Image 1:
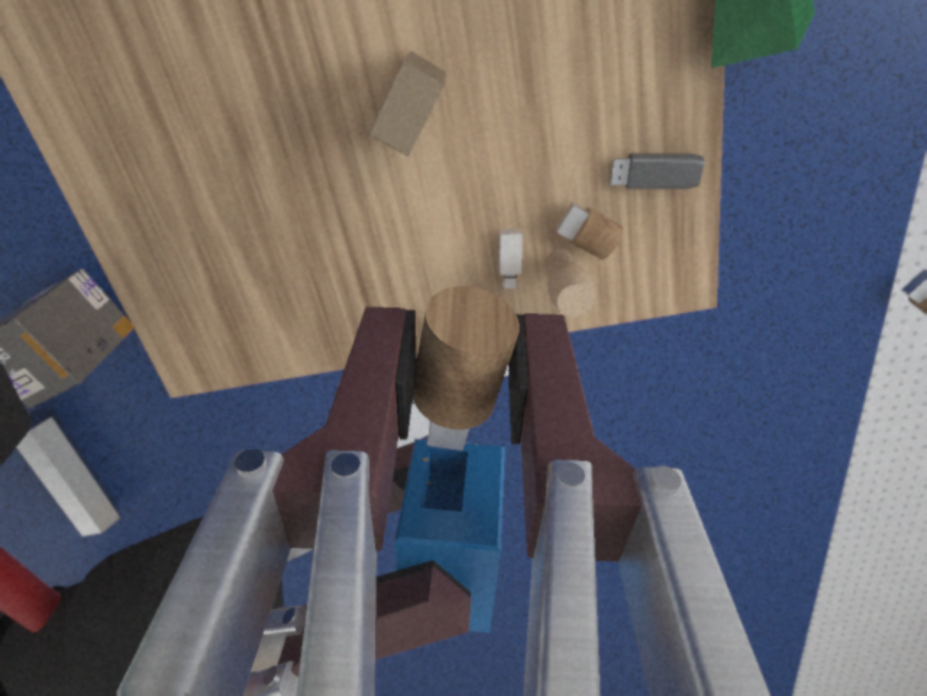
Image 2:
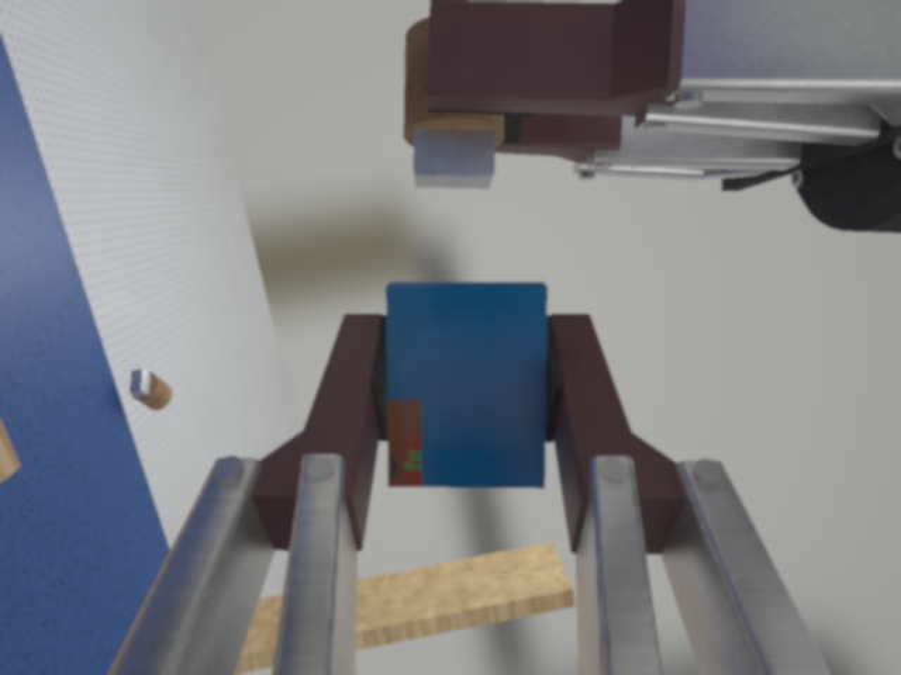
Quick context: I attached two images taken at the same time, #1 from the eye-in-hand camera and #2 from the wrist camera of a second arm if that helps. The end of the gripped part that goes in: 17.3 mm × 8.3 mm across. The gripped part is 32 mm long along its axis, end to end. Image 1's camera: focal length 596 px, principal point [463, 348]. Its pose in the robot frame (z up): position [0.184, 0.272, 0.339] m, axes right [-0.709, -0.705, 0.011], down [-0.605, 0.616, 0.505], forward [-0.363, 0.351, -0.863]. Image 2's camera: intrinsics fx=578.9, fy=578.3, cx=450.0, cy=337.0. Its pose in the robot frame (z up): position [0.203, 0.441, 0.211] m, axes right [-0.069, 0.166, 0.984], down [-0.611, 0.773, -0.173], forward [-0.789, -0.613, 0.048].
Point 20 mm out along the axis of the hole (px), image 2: [453, 191]
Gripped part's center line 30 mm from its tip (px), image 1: [470, 326]
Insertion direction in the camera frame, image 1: [-0.03, 0.77, 0.64]
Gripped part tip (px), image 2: [453, 182]
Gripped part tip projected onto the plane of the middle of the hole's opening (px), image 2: [453, 282]
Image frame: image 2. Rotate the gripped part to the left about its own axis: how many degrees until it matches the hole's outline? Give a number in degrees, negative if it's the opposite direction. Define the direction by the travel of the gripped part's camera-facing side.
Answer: 3
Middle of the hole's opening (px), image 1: [445, 478]
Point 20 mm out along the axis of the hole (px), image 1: [446, 426]
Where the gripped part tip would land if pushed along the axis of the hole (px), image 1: [445, 478]
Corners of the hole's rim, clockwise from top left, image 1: [429, 448], [468, 451], [461, 511], [419, 507]
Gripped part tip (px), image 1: [446, 421]
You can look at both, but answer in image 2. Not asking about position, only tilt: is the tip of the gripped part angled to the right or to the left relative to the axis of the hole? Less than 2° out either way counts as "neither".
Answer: neither
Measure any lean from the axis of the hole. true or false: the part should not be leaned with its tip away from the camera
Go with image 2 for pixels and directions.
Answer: false
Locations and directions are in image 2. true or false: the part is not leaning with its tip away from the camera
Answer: true
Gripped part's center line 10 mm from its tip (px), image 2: [453, 138]
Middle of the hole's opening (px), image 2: [453, 282]
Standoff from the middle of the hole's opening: 21.9 mm
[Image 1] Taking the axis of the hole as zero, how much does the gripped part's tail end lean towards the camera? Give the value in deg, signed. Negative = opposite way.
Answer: 1
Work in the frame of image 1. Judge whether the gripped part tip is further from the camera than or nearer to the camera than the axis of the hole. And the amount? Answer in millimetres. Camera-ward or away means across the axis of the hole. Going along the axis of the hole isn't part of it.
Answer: 0.0 mm
